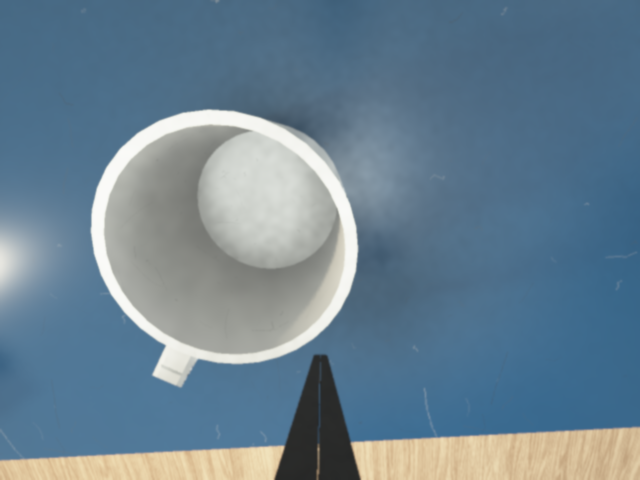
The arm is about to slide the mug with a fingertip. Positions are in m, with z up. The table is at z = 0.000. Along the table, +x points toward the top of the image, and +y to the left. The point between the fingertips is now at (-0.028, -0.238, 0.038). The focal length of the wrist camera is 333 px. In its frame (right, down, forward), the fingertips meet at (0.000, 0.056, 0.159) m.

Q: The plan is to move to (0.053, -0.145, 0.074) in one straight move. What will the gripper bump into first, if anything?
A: The mug

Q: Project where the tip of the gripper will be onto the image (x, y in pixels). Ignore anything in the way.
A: (19, 204)
